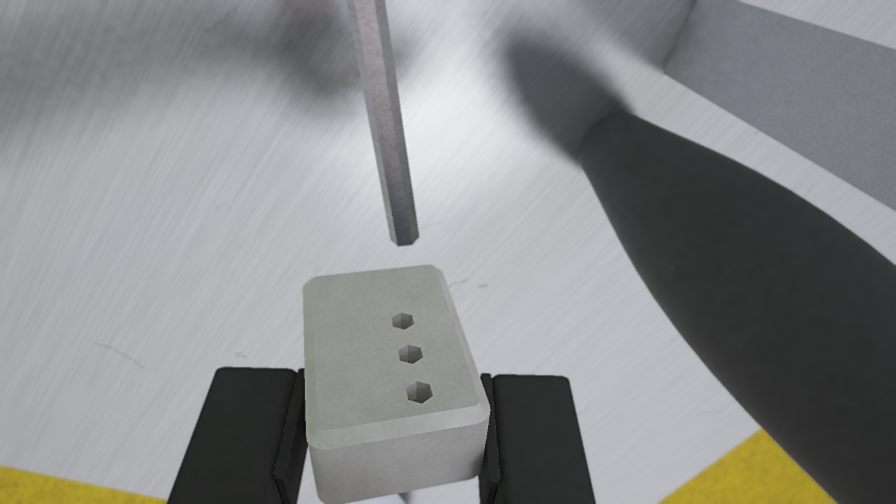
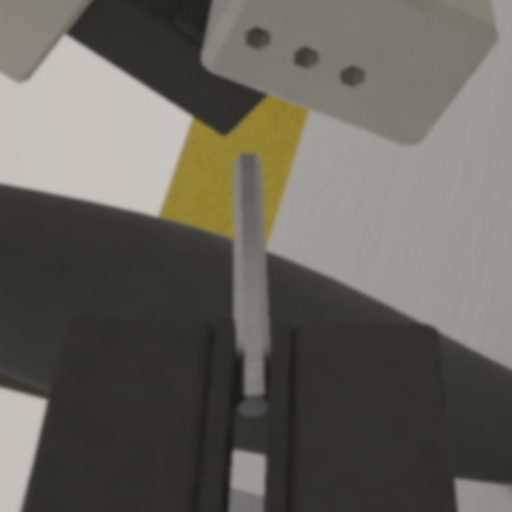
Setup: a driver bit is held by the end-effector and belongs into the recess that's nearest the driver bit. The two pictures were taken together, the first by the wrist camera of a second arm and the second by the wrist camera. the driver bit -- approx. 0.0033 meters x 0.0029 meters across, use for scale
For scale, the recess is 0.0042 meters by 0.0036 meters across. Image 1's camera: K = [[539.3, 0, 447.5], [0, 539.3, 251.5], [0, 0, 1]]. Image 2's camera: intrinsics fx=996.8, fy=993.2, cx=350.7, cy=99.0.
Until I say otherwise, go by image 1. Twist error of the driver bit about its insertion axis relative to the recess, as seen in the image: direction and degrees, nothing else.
counterclockwise 21°

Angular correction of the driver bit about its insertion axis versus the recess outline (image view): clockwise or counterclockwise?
clockwise

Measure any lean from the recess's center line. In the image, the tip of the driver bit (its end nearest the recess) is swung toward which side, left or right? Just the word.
right

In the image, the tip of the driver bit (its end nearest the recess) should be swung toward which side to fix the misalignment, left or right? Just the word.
left

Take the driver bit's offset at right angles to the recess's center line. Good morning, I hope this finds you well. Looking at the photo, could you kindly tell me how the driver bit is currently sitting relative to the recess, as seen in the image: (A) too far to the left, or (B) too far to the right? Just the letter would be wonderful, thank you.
A

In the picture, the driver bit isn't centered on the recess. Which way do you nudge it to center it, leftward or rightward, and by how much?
Rightward, 1.9 mm

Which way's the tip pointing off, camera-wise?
Toward the camera.

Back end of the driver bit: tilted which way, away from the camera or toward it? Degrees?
Away from the camera, 2°
